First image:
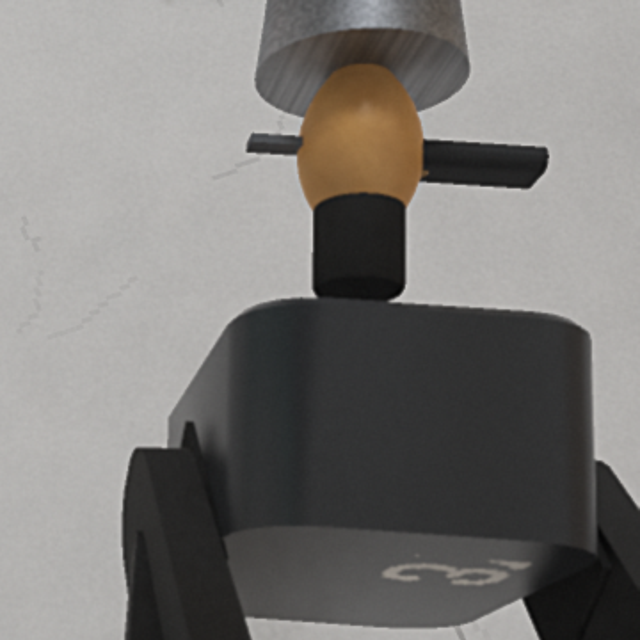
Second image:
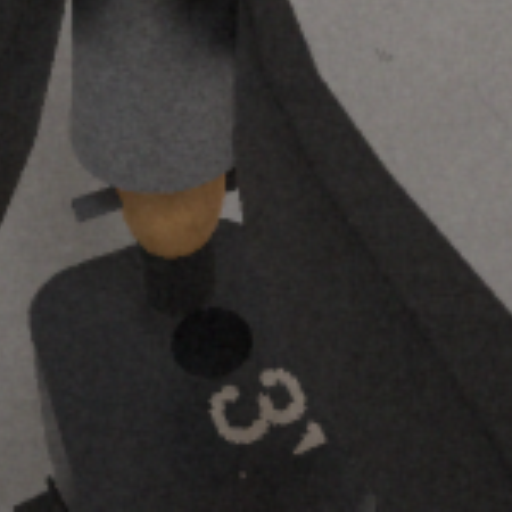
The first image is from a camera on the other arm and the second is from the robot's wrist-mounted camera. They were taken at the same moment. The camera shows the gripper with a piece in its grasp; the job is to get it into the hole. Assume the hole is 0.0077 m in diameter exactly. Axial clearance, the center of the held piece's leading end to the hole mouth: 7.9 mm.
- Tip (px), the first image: [358, 291]
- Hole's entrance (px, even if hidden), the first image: [390, 389]
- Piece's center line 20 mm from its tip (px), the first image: [360, 59]
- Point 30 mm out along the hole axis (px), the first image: [390, 37]
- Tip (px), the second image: [180, 285]
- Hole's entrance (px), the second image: [211, 341]
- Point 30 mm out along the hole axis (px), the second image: [187, 77]
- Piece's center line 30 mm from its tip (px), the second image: [154, 9]
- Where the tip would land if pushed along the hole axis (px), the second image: [186, 351]
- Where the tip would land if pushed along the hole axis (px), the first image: [357, 387]
